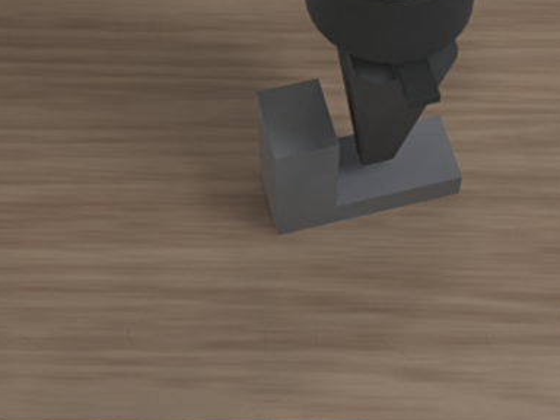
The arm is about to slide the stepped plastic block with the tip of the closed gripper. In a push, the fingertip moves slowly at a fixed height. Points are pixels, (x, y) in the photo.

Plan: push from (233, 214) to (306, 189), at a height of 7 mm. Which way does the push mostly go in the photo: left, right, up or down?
right

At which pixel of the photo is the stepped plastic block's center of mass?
(328, 162)

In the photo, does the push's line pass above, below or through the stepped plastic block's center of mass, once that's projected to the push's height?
Through it

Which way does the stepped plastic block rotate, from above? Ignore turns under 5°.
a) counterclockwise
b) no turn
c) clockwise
b
